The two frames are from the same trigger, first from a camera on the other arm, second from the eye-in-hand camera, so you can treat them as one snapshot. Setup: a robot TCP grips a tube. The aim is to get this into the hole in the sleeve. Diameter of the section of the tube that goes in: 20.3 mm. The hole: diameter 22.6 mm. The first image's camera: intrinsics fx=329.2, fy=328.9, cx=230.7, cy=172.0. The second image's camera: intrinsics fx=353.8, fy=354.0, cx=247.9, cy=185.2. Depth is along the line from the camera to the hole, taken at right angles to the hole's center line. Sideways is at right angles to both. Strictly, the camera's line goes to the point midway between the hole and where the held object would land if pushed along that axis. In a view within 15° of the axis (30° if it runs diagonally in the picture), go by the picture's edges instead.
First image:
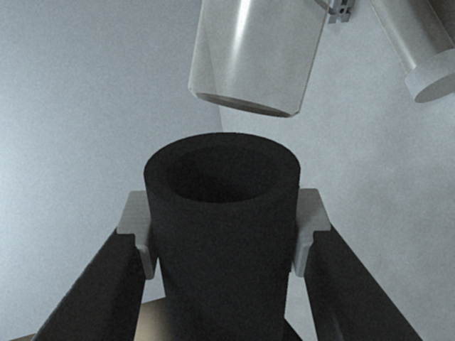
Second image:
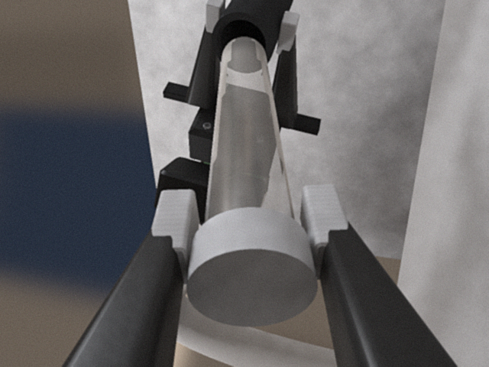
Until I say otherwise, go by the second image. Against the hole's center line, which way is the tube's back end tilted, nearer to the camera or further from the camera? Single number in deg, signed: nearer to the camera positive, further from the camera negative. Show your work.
Leading end at (244, 59)
50 mm back along its center line: (245, 109)
If it were straight, that would be at (210, 129)
The difference has a component of 28.9 px nearer to the camera
At about 2.07 px/mm, that's 28.9 / 2.07 = 14.0 mm
Its back end leans asin(14.0 / 50) = 16° that way, so its leading end points further from the camera
Final answer: 16
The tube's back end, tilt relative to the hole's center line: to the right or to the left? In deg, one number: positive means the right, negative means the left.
9
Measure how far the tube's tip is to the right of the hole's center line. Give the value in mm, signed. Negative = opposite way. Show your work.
Leading end at (244, 59), hole at (242, 44)
Gap along the axis ≈ 12.1 mm
Pushed straight in, it lands at (250, 46)
Its miss has a component of 8.0 px to the right
Scale that way ≈ 2.12 px/mm
Offset = 8.0 / 2.12 = 3.8 mm
Final answer: 3.8
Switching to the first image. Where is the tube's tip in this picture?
(242, 104)
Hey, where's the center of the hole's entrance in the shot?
(222, 164)
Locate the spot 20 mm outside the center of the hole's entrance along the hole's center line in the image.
(218, 59)
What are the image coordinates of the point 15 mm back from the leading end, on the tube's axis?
(263, 14)
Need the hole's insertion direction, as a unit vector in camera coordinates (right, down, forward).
[0.01, 0.85, 0.52]
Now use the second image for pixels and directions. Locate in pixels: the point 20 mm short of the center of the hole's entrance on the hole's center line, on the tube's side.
(230, 66)
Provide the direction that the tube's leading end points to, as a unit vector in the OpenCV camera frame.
[-0.02, -0.63, 0.78]
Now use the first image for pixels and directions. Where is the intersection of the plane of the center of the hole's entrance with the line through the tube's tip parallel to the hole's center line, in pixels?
(242, 163)
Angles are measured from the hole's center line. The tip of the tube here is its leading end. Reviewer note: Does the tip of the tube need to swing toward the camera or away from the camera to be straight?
The tip needs to swing 13° away from the camera.
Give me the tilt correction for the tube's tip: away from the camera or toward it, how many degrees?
Away from the camera, 13°
